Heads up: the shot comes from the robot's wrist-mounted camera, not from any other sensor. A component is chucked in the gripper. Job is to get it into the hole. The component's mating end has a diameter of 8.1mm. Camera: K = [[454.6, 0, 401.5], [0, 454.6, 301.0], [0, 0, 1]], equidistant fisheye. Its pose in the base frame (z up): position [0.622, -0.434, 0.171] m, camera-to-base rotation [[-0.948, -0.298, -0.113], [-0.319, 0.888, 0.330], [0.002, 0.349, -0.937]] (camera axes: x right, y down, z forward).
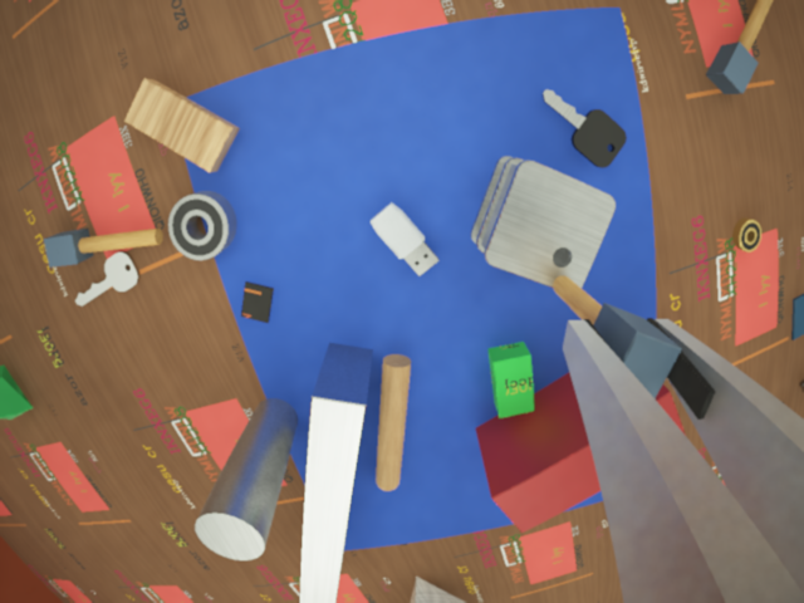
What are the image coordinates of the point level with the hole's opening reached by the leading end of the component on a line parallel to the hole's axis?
x=561, y=284
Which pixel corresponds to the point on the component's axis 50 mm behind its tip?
x=610, y=331
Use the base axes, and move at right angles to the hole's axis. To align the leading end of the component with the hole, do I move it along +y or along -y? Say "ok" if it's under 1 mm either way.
-y
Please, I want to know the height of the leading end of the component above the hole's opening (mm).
0.9 mm
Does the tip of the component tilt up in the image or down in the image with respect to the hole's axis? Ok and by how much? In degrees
Down, 2°
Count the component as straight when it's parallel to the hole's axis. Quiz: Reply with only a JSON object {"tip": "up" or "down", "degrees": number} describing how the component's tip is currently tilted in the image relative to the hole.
{"tip": "down", "degrees": 2}
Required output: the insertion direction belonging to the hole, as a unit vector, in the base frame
[0.00, 0.00, -1.00]
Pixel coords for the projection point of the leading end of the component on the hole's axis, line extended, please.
x=563, y=258
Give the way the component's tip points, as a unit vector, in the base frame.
[-0.03, 0.02, -1.00]
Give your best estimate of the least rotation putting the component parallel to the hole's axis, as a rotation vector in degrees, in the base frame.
[-1, -2, 0]
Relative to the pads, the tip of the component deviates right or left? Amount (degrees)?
Right, 1°
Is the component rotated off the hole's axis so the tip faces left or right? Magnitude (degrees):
Right, 1°
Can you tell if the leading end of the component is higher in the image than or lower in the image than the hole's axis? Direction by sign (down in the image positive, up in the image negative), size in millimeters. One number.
11.3
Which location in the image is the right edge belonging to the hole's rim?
x=572, y=257
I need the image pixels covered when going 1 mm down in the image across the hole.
2.4
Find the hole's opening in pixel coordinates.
x=562, y=257
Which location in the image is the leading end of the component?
x=562, y=285
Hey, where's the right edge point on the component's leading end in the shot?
x=571, y=285
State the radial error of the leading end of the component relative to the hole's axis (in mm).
11.3 mm
